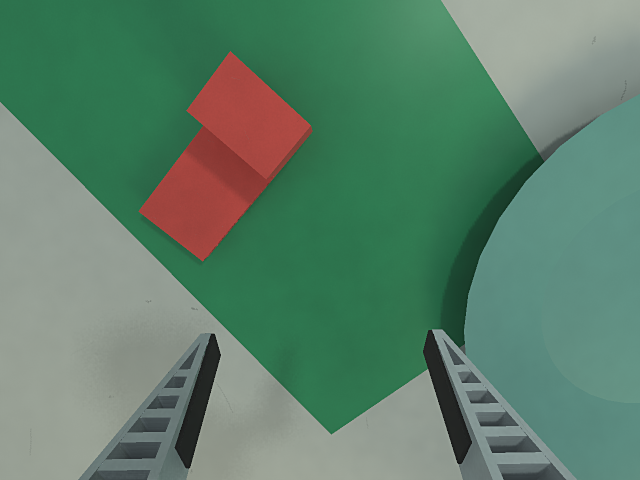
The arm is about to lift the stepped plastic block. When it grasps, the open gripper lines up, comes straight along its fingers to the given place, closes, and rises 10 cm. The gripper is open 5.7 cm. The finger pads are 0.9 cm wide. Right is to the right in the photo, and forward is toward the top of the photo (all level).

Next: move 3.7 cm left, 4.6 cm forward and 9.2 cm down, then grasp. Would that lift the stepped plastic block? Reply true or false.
false

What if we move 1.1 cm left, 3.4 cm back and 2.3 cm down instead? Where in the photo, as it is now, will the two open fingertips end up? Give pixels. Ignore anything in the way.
(214, 391) and (369, 388)
